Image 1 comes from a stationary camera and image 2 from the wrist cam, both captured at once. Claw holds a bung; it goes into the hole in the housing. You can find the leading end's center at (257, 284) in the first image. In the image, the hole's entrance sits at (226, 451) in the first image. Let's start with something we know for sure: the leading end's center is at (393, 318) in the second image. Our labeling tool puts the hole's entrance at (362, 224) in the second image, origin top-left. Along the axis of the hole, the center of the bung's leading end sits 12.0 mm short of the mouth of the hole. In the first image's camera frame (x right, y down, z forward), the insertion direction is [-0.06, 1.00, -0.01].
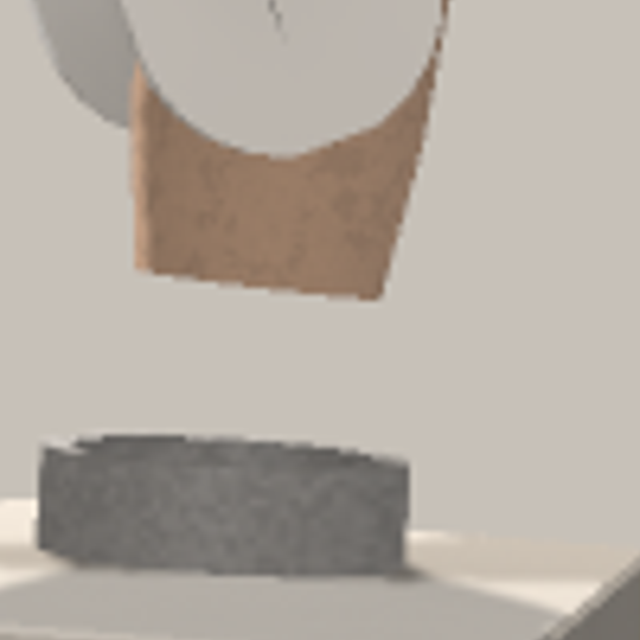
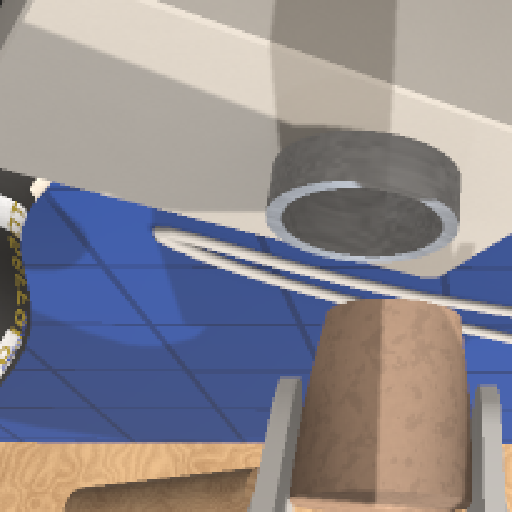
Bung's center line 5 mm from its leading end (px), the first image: (265, 217)
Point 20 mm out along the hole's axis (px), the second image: (348, 367)
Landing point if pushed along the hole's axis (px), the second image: (400, 236)
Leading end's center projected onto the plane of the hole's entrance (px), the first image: (248, 446)
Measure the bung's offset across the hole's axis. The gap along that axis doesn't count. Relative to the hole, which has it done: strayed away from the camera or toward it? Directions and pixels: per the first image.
away
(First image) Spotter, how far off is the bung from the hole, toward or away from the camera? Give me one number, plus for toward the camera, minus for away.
-6.1 mm
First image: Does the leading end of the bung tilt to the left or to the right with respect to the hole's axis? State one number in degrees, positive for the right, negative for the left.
-4
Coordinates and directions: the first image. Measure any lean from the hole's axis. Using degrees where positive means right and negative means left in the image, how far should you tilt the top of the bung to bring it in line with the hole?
-4°
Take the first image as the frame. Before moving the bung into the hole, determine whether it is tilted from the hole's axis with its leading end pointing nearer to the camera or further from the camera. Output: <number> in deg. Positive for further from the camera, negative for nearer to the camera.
-1
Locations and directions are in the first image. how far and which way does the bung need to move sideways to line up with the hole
1.6 mm left
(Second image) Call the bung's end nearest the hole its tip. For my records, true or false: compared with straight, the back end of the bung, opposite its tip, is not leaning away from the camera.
False
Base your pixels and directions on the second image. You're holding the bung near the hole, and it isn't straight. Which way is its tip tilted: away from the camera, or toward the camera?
toward
